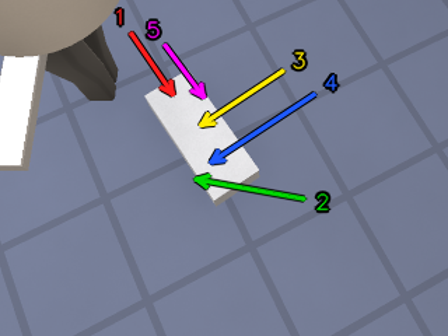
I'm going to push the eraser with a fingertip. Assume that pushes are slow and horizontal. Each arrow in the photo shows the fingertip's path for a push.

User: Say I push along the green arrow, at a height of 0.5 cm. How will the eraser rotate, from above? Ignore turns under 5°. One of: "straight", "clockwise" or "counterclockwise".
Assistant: clockwise
